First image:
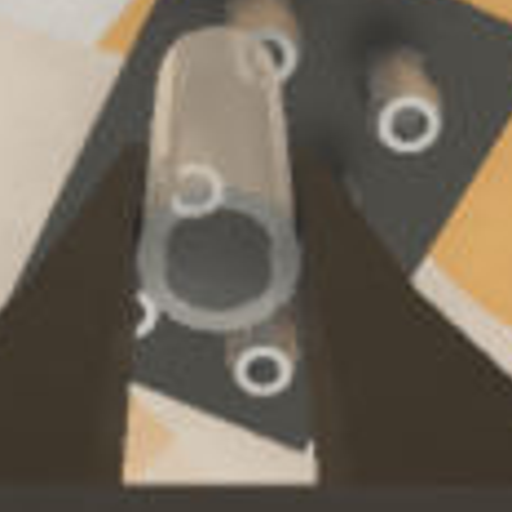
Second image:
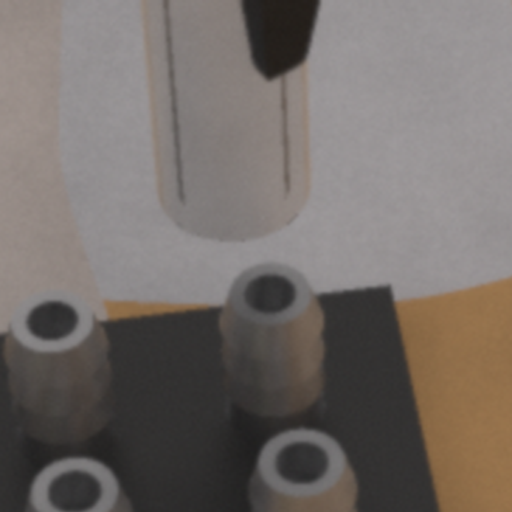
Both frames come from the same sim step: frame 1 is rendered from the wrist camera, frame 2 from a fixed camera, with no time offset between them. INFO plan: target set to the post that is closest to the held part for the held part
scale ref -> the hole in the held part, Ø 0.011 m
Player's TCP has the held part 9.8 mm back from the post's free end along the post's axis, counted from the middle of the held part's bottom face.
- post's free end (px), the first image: [265, 57]
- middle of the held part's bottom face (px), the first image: [218, 83]
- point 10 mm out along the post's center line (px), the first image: [268, 85]
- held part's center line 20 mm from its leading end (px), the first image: [218, 150]
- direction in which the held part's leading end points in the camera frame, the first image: [0.02, -0.34, 0.94]
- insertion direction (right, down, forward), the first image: [0.02, -0.34, 0.94]
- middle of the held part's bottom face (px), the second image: [233, 187]
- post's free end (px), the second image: [270, 293]
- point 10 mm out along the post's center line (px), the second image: [267, 225]
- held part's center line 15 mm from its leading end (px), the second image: [227, 76]
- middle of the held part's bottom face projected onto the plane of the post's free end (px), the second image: [237, 254]
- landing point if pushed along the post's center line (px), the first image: [218, 55]
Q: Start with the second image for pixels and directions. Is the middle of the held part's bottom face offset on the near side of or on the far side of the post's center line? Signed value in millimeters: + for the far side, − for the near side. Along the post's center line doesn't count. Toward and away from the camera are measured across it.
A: 6
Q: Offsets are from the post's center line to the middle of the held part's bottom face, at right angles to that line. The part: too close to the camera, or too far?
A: Too far
